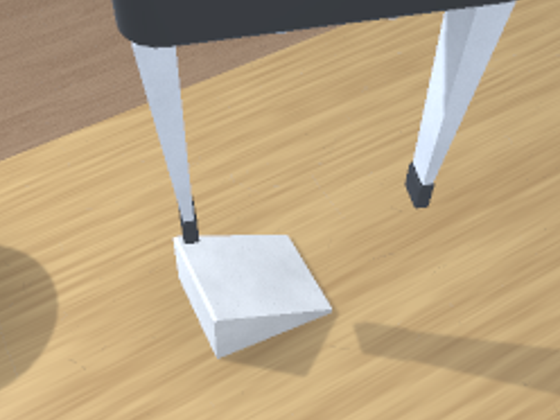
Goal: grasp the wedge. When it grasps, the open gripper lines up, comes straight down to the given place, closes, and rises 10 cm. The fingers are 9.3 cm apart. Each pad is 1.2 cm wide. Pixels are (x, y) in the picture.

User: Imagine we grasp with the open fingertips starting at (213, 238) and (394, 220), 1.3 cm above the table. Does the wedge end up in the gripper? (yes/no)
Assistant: no
